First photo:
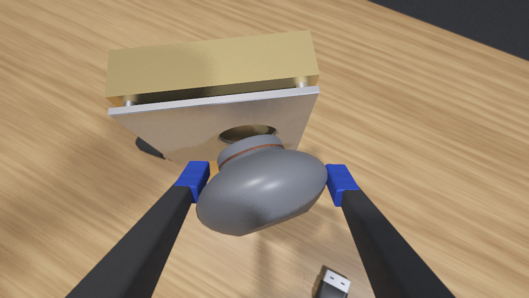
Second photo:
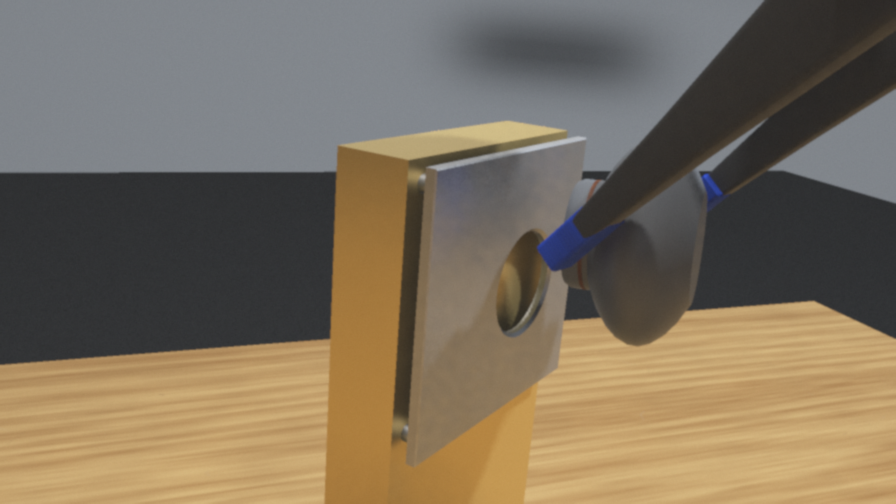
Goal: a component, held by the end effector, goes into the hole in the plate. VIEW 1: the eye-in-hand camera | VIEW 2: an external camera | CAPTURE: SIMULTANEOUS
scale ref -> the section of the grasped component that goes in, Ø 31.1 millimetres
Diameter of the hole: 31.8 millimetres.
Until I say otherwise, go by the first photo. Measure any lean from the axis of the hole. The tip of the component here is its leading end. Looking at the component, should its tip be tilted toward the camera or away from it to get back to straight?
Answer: toward
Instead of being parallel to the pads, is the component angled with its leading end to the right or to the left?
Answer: left
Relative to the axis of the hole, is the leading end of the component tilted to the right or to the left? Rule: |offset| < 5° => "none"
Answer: left
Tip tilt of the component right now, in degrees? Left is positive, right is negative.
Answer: +12°
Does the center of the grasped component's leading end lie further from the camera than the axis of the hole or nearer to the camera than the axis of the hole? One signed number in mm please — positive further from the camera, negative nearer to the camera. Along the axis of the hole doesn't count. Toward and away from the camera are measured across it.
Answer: -18.8
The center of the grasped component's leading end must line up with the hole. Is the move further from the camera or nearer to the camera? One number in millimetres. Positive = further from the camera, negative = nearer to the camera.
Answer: 18.8
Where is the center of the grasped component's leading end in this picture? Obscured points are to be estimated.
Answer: (248, 150)
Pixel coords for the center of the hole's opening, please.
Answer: (248, 137)
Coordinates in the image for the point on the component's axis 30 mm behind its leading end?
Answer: (270, 213)
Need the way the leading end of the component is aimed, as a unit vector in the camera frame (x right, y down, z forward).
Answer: [-0.33, -0.88, 0.34]
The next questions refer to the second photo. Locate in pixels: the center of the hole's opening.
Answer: (525, 283)
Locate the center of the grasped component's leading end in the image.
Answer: (574, 232)
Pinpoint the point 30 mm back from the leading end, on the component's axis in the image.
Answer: (682, 246)
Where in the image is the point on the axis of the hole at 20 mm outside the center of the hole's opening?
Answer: (586, 300)
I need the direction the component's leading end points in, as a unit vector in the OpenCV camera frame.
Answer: [-0.93, -0.13, 0.35]
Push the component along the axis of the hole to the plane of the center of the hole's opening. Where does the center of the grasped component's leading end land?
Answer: (532, 222)
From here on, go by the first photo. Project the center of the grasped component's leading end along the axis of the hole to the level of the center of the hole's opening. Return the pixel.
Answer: (246, 123)
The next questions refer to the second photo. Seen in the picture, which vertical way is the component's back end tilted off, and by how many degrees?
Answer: Up, 6°
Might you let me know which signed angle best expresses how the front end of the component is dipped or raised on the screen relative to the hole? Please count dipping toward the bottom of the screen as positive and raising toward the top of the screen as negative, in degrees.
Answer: +6°
